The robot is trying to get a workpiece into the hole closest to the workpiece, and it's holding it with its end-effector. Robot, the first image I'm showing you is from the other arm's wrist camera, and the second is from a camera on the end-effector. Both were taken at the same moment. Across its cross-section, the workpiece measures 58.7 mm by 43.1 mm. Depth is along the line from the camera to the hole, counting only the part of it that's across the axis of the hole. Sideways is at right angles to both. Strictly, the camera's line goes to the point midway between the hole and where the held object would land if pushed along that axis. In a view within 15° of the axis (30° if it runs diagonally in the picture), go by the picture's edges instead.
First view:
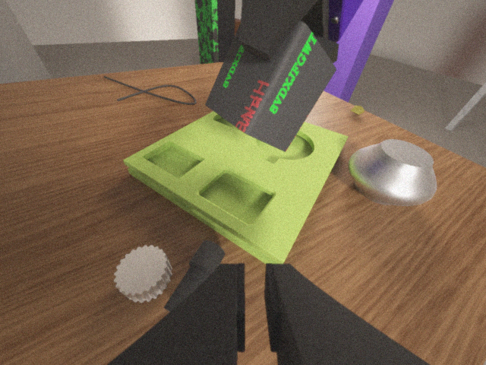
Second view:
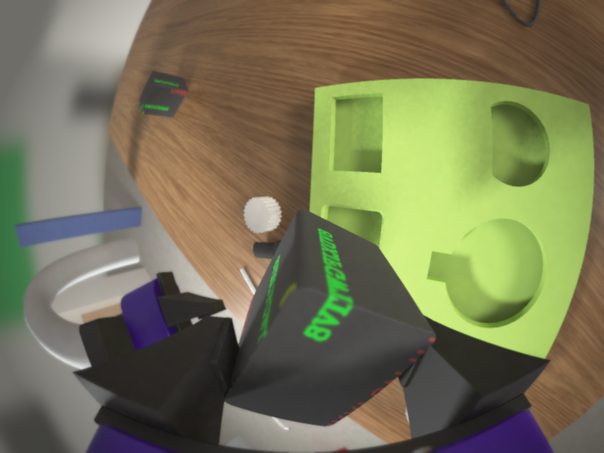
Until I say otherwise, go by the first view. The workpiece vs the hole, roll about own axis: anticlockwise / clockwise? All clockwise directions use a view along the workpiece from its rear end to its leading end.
Clockwise

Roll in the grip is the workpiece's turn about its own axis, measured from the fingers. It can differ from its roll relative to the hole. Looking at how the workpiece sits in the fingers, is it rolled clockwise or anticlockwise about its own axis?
Clockwise

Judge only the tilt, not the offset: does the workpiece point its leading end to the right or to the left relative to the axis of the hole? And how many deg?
Left, 25°

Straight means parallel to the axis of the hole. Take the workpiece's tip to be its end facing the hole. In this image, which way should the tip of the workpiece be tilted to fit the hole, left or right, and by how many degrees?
Right, 25 degrees

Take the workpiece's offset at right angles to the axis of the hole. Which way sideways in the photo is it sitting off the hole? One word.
right

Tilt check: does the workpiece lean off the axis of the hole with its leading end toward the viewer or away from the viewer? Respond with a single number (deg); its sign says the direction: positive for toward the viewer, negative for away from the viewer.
+25

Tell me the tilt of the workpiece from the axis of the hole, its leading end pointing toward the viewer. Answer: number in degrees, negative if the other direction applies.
+25

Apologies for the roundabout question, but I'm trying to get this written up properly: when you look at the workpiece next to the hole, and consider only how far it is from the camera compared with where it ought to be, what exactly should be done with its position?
Move it closer to the camera

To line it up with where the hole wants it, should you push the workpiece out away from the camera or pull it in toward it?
Pull in

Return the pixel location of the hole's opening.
[236, 192]

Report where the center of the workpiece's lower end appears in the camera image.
[244, 127]

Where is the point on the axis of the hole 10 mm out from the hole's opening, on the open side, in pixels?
[237, 184]

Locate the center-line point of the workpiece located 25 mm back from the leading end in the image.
[261, 94]

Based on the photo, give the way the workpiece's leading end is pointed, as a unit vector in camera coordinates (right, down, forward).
[-0.47, 0.82, 0.31]

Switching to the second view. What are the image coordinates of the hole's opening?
[348, 250]

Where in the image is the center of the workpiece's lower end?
[312, 279]

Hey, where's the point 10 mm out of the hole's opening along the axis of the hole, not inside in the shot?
[342, 253]

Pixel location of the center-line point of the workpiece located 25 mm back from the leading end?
[314, 313]

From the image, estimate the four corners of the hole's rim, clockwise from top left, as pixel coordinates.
[323, 205], [382, 212], [371, 294], [319, 280]

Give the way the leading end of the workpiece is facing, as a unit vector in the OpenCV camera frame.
[0.00, -0.33, 0.94]

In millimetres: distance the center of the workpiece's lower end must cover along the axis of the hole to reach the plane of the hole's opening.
63 mm

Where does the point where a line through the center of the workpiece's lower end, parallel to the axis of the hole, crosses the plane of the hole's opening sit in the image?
[357, 250]

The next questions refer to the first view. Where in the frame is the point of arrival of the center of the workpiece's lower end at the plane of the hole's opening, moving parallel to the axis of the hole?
[239, 187]
